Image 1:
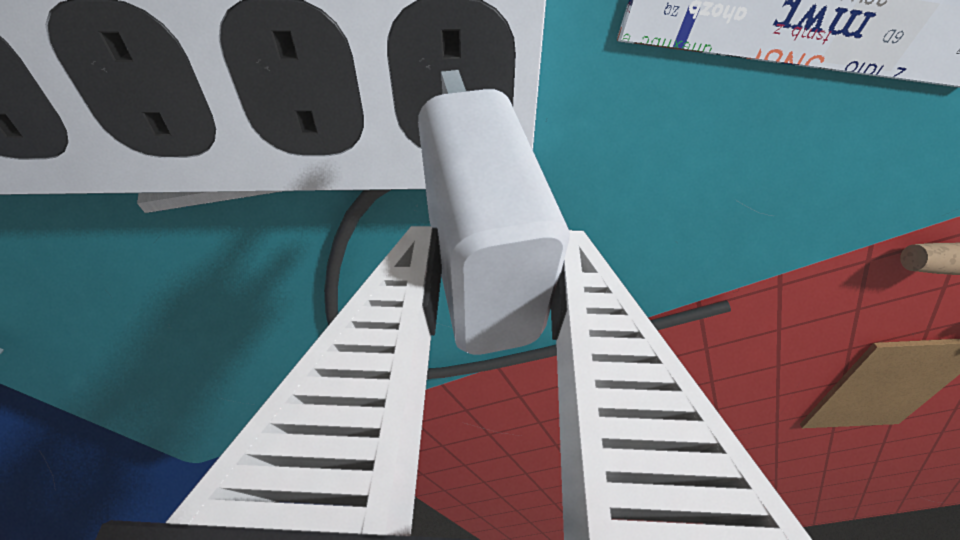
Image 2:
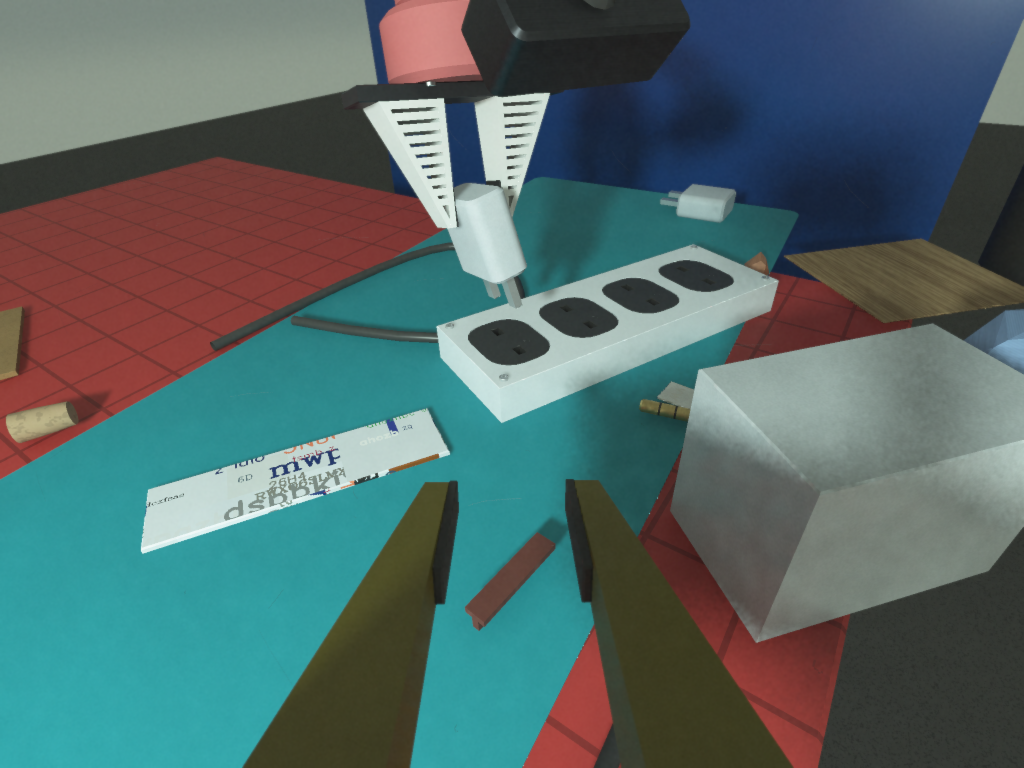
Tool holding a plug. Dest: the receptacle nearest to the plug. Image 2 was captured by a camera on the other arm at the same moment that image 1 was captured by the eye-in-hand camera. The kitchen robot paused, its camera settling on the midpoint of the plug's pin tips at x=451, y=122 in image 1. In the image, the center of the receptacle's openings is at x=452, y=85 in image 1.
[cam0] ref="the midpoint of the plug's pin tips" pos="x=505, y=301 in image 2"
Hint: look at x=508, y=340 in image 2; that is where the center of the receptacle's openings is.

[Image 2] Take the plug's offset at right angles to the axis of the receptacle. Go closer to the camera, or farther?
Closer.
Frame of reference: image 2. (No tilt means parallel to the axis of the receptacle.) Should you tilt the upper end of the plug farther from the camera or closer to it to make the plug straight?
closer
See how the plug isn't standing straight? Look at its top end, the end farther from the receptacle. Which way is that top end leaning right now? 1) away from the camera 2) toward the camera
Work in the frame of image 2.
1
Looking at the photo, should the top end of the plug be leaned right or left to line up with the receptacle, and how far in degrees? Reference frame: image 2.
Right, 15°
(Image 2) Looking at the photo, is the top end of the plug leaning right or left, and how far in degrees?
Left, 15°
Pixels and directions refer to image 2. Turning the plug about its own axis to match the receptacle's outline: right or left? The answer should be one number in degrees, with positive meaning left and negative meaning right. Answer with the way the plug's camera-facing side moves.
1
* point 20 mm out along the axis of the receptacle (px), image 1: x=451, y=114
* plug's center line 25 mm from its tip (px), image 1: x=472, y=188
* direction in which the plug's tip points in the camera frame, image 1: [-0.22, -0.79, 0.58]
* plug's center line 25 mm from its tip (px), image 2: x=489, y=255
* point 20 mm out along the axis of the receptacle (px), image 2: x=506, y=306
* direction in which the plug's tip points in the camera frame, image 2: [0.30, 0.80, 0.52]
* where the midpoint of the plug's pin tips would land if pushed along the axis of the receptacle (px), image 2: x=507, y=339
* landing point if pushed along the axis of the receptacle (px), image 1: x=453, y=88
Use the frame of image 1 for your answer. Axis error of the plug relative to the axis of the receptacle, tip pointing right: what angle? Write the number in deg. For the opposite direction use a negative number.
-12
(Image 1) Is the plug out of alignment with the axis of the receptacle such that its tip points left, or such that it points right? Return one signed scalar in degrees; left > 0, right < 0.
12
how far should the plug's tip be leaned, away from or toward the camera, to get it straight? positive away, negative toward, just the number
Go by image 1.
+10°
